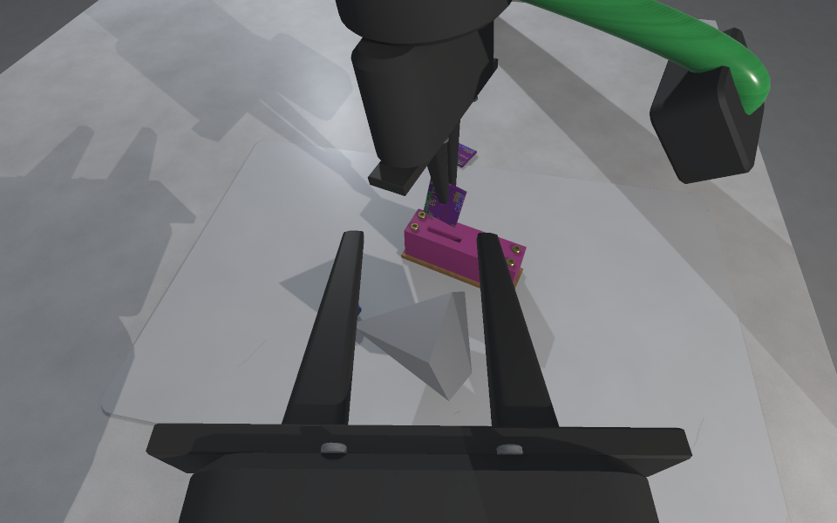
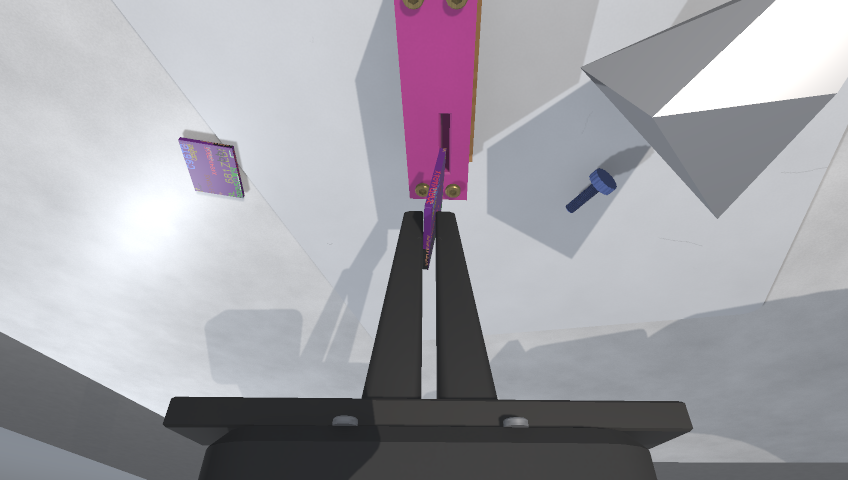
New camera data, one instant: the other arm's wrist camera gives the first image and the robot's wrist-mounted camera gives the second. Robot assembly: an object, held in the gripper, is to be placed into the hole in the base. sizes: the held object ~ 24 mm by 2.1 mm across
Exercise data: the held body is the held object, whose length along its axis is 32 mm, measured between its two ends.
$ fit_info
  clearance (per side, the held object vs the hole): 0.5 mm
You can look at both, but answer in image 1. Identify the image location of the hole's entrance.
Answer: [443, 234]
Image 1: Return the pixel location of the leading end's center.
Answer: [439, 218]
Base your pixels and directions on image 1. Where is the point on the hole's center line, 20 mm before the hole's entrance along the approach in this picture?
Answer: [444, 214]
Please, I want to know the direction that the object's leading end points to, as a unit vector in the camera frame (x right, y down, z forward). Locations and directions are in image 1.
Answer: [-0.14, 0.59, 0.79]
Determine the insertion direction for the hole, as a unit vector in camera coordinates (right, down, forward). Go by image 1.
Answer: [0.00, 0.58, 0.81]
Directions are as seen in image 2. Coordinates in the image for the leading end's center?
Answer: [440, 179]
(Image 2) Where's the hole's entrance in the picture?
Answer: [445, 145]
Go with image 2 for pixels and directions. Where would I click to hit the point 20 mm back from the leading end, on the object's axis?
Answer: [432, 215]
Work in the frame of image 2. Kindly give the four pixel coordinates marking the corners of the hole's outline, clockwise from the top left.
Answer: [440, 114], [449, 114], [449, 173], [440, 173]
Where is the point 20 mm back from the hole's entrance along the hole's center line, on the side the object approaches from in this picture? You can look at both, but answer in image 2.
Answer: [442, 183]
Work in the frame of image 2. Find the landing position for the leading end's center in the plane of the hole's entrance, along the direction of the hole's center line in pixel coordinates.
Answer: [442, 154]
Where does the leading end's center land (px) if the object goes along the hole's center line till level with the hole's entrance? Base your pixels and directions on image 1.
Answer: [438, 231]
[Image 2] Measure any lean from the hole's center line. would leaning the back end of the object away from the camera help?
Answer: yes
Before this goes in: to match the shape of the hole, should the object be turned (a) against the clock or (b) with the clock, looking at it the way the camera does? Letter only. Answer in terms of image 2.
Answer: a
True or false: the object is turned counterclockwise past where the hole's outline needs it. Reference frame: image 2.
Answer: False
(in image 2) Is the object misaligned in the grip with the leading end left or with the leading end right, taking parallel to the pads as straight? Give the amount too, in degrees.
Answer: Right, 9.0°
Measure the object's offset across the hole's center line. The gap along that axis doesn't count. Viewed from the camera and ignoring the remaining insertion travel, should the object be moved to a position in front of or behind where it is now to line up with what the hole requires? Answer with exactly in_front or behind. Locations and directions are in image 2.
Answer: in_front
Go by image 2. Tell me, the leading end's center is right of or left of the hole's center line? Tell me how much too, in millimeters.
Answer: Left, 0.5 mm
